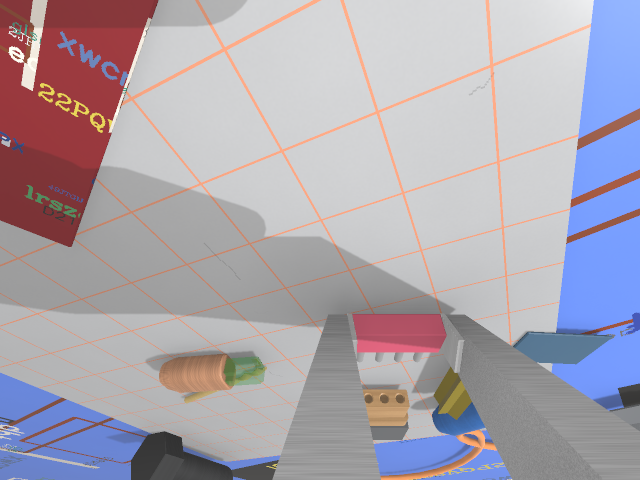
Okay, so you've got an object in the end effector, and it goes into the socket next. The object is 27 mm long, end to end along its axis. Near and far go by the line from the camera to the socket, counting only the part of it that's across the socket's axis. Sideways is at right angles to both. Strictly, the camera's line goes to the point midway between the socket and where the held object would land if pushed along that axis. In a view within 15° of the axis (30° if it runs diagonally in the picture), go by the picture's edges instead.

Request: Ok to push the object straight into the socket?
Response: Yes. It's lined up and straight, so push it straight in.
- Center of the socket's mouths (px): (376,398)
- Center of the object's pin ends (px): (388,358)
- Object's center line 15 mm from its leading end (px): (393,340)
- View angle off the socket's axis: 22°
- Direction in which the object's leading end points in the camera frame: [0.00, 0.72, 0.69]
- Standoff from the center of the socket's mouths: 42.0 mm
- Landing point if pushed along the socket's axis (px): (376,397)
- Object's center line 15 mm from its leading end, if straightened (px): (393,340)
